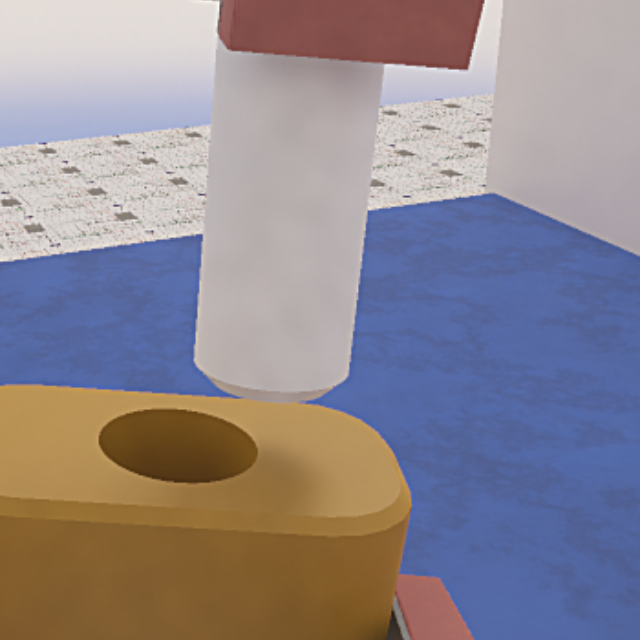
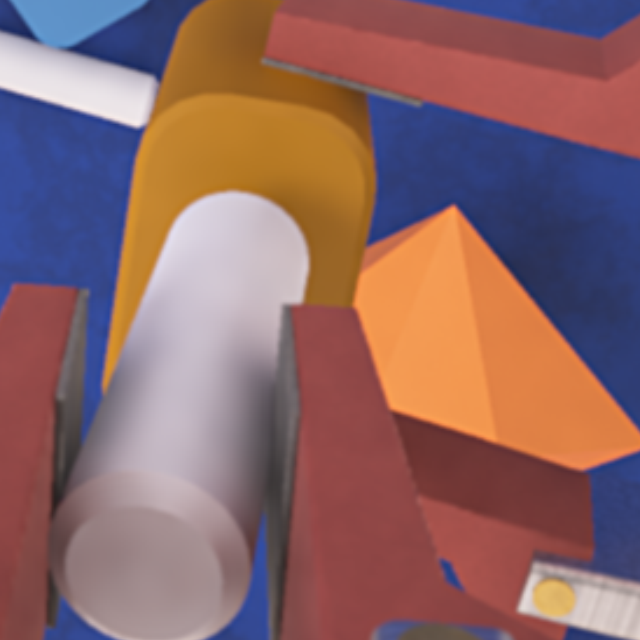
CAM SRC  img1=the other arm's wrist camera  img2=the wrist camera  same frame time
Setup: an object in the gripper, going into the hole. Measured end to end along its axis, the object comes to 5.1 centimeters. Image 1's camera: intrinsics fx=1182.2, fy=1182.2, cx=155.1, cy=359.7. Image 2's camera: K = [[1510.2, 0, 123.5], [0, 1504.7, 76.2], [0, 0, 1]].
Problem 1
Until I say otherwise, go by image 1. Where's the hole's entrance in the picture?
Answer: (178, 443)

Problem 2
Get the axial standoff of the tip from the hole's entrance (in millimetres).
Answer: 6.7 mm

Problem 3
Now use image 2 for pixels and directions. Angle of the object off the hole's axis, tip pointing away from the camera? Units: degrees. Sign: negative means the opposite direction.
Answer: -1

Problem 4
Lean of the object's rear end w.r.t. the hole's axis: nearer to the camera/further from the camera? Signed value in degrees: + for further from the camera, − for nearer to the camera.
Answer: +1

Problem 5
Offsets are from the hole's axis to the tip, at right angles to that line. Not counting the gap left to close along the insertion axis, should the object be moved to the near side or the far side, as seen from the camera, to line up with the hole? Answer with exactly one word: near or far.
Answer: far

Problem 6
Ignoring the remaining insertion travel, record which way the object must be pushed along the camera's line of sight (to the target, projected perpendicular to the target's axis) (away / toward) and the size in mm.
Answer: Away, 7.4 mm

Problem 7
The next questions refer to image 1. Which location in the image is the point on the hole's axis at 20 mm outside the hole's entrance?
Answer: (199, 230)

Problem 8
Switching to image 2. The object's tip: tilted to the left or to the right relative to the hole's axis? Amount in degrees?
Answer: right, 4 degrees

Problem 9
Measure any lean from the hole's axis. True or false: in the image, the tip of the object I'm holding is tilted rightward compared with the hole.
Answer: True

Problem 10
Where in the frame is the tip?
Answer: (238, 251)

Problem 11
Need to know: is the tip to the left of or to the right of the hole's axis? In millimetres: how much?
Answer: right, 0.2 mm

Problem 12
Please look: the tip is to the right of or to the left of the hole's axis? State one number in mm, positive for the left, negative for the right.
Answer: -0.2

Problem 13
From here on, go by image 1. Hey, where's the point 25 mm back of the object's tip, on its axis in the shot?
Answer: (296, 92)

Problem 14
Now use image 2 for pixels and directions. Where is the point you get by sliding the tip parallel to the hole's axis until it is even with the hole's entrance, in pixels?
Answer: (242, 224)

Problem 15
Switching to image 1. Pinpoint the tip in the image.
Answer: (269, 381)

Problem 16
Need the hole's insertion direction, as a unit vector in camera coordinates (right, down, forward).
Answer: [-0.08, 0.92, 0.39]

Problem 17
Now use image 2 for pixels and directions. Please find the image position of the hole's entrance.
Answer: (231, 291)

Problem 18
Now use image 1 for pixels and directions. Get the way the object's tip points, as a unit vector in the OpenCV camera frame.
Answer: [-0.06, 0.94, 0.33]

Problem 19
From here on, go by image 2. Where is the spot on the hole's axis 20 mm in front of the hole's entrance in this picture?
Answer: (219, 387)

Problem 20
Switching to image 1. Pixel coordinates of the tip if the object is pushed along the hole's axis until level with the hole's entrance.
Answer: (260, 448)

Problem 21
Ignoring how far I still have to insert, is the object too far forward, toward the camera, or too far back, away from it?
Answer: It's too far back.

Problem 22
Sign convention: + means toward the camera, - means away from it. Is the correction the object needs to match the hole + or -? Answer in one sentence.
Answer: The correction is +.
